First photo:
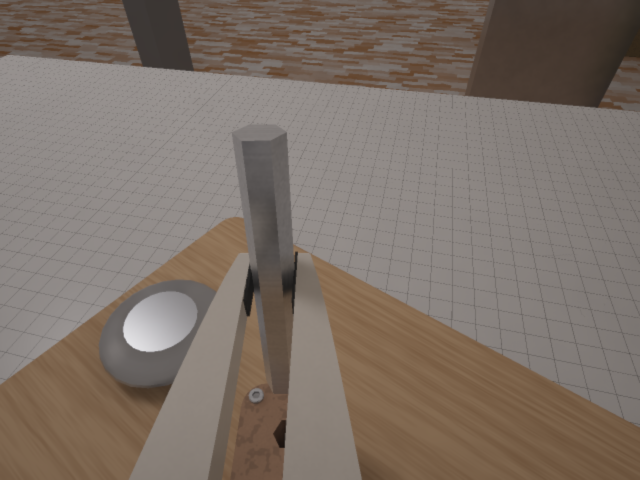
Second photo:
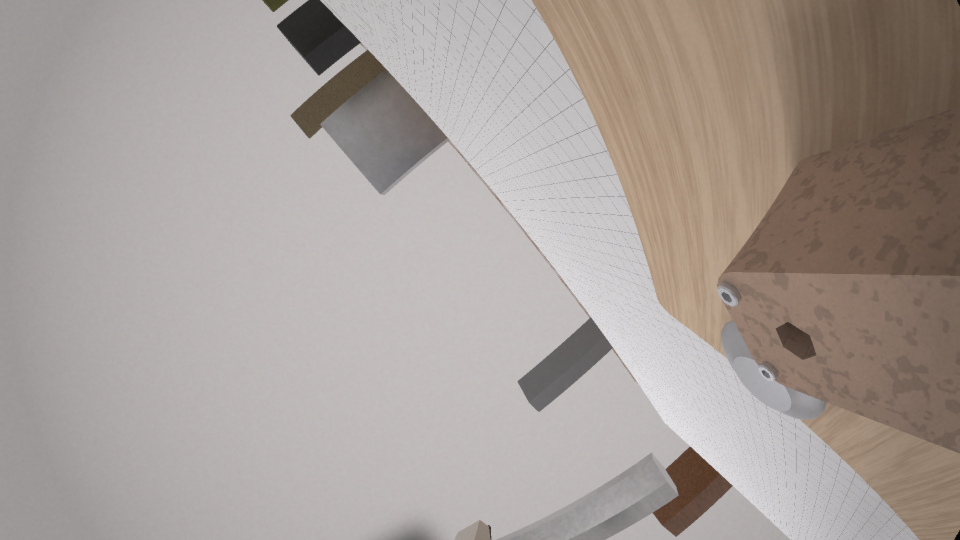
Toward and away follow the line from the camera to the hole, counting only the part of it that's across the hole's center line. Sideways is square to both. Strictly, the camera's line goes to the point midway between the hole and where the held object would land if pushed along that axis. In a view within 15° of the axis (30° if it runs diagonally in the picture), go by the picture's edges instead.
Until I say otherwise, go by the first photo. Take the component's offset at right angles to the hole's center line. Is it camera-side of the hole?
No.
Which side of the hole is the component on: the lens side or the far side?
the far side
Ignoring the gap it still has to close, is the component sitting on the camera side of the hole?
No
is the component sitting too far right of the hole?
yes
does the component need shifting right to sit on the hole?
no
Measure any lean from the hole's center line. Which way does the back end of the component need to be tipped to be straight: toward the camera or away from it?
The back end needs to be tipped toward the camera.
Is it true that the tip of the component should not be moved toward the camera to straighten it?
Yes
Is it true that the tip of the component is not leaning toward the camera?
No
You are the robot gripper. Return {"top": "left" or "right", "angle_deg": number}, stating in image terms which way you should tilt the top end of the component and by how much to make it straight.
{"top": "left", "angle_deg": 2}
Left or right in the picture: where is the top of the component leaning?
Right
